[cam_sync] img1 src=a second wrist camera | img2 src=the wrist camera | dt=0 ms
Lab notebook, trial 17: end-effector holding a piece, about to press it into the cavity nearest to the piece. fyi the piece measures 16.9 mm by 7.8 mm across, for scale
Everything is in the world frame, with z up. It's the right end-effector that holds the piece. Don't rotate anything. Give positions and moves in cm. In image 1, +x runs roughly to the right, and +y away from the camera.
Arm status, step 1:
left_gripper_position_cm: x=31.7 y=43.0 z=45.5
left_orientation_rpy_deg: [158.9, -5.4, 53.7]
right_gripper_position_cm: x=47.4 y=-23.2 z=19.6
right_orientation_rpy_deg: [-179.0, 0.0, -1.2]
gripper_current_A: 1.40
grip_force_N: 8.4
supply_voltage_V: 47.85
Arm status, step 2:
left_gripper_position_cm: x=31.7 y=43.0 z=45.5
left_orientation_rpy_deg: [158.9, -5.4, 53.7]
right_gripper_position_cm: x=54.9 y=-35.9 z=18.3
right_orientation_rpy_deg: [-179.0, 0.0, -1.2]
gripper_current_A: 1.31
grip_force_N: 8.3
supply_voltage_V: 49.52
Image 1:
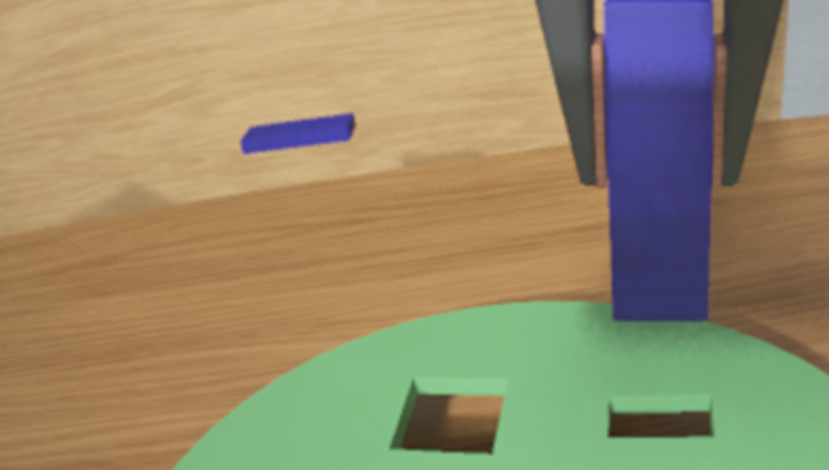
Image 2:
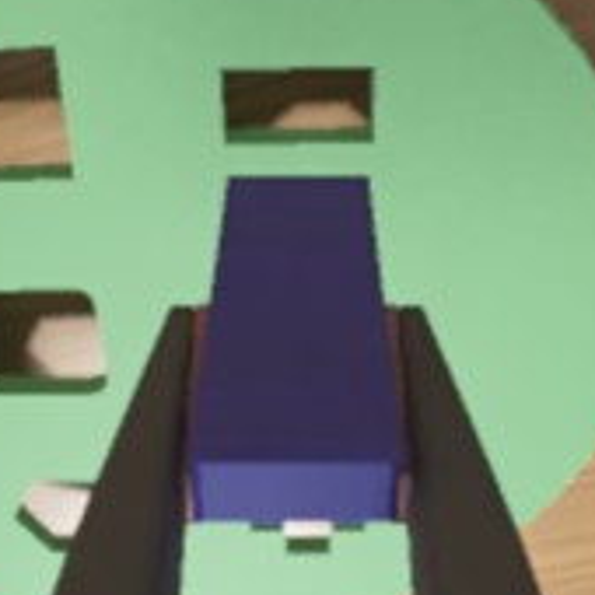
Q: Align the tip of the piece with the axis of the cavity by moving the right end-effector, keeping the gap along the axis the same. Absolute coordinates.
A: x=54.9 y=-36.0 z=18.3
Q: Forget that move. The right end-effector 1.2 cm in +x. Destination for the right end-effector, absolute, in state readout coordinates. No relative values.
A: x=56.1 y=-35.9 z=18.3
